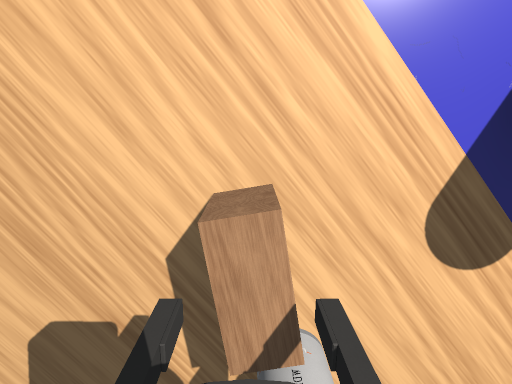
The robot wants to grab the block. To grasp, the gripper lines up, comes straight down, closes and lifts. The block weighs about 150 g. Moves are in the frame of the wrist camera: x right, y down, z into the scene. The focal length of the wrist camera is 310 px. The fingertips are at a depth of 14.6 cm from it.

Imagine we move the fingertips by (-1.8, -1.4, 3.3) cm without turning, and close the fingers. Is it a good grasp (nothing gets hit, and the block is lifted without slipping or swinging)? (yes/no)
no

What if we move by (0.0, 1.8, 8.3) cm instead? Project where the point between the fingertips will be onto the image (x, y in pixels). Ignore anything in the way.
(251, 292)
